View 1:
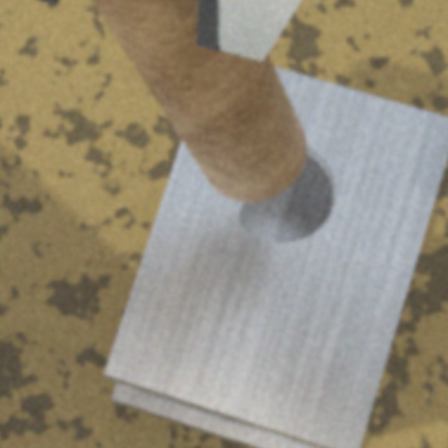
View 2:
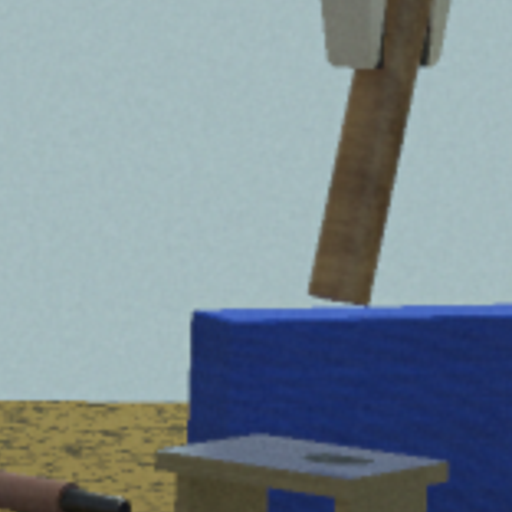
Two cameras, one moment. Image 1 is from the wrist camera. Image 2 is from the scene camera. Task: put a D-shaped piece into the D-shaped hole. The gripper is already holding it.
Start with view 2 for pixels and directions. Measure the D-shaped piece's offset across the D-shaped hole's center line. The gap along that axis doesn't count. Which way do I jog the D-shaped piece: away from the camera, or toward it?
toward
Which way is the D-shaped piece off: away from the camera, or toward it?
away
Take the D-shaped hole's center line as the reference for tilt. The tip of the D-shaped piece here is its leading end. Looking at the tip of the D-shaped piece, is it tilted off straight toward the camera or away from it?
Toward
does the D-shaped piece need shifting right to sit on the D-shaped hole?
yes
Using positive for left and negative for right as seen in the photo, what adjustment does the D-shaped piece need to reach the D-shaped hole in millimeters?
-1.3 mm
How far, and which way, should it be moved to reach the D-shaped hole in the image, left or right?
1.3 mm right
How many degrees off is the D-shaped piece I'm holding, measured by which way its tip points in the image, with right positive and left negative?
-9.5°
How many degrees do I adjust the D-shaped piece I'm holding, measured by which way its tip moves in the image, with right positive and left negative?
9.5°
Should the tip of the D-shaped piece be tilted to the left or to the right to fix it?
The tip should be tilted to the right.
